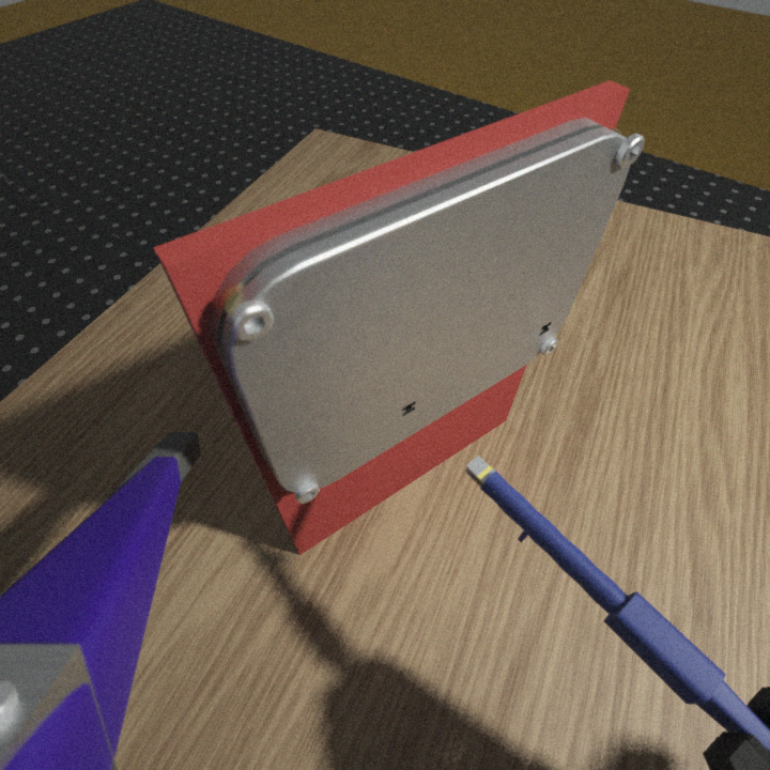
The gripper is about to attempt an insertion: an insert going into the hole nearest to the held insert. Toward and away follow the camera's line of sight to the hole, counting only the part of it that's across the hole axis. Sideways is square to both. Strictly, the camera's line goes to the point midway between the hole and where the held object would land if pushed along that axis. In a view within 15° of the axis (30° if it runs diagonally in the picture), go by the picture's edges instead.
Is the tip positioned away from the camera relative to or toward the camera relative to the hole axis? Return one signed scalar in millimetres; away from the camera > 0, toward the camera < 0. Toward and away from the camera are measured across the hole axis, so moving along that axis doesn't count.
-12.8

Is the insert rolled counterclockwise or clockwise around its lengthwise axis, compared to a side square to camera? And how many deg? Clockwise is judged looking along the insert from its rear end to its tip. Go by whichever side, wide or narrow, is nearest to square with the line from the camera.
Unclear from this view: somewhere between 31 degrees clockwise and 1 degree clockwise. I'd look again from closer, or from another side.

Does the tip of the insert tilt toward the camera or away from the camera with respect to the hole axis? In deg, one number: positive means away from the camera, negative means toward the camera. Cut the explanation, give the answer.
-4

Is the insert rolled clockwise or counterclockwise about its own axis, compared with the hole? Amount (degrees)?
Can't tell exactly from this view: probably between 8 degrees clockwise and 23 degrees counterclockwise. I'd look again from closer, or from another side.

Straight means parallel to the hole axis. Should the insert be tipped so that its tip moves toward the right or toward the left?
Its tip should move toward the right.

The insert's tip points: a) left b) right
a

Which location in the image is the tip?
[471, 463]

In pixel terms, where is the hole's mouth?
[408, 408]

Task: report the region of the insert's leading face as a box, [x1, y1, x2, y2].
[464, 455, 478, 471]

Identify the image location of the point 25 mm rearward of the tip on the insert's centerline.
[563, 552]

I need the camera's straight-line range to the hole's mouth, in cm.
13.0 cm

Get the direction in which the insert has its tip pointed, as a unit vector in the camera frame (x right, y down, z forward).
[-0.65, -0.63, 0.43]

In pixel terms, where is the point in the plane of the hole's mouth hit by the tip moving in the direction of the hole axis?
[402, 385]

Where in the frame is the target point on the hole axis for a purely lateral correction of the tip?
[472, 482]
